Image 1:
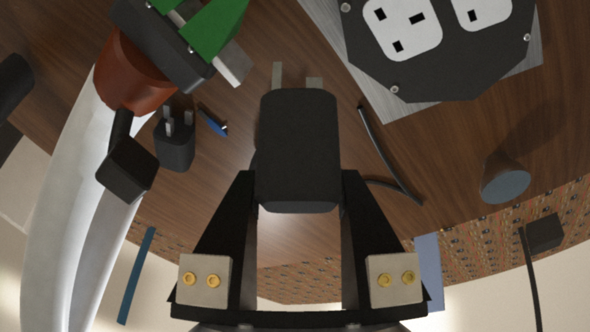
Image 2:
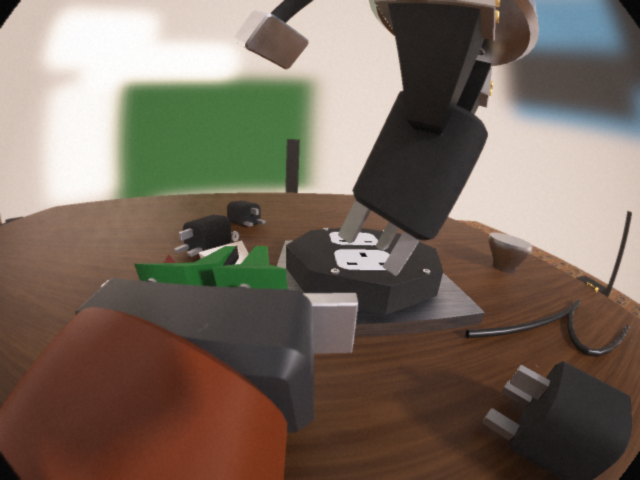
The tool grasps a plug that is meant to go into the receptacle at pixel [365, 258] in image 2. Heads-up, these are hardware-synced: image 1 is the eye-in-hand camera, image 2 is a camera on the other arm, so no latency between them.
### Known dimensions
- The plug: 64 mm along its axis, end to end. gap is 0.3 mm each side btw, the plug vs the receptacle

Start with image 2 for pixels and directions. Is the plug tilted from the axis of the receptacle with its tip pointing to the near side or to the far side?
Far side
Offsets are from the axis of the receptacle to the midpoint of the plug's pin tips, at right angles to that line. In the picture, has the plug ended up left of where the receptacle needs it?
No
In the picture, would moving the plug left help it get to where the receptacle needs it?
Yes
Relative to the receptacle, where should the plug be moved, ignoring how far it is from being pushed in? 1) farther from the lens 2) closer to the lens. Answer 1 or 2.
1
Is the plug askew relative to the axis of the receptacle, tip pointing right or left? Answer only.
Left
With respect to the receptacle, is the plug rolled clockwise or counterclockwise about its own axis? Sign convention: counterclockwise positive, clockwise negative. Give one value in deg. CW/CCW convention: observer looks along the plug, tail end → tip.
-37
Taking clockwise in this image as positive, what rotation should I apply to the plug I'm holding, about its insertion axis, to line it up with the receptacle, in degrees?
-37°
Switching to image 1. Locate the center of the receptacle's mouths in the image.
[404, 23]
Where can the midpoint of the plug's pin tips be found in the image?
[298, 78]
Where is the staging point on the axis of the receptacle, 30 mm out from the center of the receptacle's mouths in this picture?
[418, 46]
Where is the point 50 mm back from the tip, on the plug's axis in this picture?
[298, 175]
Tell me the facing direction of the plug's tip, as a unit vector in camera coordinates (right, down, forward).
[0.00, -0.95, 0.30]
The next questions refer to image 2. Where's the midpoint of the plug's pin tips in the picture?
[375, 250]
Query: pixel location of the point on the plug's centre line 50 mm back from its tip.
[432, 144]
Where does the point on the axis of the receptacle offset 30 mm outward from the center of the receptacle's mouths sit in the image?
[369, 216]
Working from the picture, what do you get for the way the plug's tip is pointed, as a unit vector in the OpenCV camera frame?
[-0.40, 0.83, 0.39]
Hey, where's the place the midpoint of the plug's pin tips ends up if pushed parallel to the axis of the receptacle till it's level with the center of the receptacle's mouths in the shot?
[367, 305]
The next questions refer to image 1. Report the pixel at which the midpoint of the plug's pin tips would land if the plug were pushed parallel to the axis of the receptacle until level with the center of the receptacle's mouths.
[304, 54]
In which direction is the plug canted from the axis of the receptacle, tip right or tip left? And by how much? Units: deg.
Left, 1 degree
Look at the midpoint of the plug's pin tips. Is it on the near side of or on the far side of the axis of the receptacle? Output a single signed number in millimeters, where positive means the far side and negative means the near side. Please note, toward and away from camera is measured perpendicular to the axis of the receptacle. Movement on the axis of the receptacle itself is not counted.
12.7
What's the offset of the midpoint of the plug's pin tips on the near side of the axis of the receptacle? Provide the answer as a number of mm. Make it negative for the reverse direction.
-12.7
